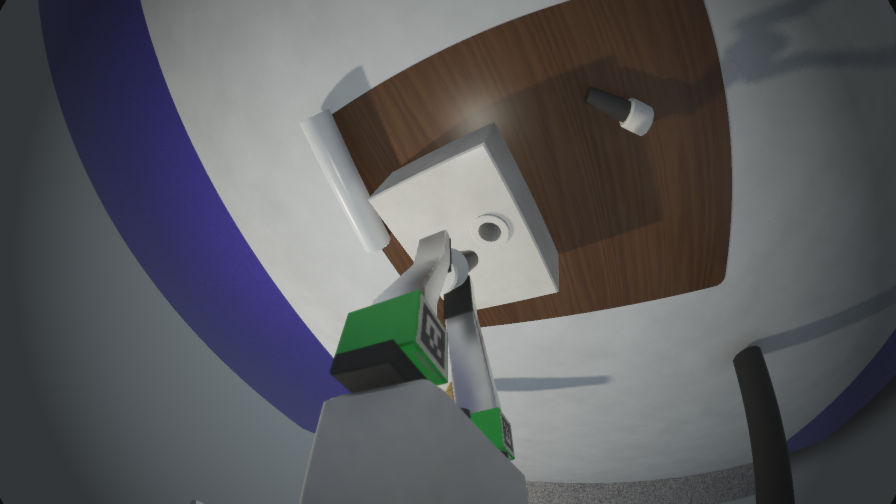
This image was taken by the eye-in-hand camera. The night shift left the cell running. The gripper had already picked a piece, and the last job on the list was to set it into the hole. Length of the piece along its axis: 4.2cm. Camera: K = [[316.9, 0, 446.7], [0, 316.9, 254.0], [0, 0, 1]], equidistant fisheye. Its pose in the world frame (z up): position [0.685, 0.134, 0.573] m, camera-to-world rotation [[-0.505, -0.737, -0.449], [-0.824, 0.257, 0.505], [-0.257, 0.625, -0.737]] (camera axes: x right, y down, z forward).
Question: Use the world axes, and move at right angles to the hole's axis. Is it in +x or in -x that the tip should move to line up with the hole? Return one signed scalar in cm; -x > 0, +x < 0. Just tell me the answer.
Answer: +0.18
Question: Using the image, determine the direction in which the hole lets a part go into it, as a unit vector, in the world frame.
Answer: [0.00, 0.00, -1.00]
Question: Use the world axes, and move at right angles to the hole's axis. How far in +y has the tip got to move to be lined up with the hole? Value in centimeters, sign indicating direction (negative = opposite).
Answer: -0.77
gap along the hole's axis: 2.59 cm
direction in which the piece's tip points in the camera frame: [0.43, -0.14, 0.89]
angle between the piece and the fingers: 35°
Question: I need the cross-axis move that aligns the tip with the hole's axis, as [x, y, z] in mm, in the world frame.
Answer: [-1.8, -7.7, 0.0]
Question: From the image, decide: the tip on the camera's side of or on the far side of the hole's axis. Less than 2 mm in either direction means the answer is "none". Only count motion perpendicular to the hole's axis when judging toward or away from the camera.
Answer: far side
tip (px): (469, 259)
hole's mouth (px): (489, 232)
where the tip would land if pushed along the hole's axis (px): (477, 233)
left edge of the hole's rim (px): (478, 228)
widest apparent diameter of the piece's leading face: 19 px
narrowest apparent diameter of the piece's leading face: 17 px
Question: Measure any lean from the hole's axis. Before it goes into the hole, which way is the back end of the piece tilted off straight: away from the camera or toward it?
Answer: The back end is tilted 27° toward the camera.
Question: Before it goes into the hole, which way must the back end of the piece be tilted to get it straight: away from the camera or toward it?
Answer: The back end must be tilted 27° away from the camera.
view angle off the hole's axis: 36°
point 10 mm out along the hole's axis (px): (487, 241)
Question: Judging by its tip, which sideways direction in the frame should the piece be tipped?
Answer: Left
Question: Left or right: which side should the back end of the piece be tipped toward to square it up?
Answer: Right
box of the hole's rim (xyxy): [478, 222, 501, 241]
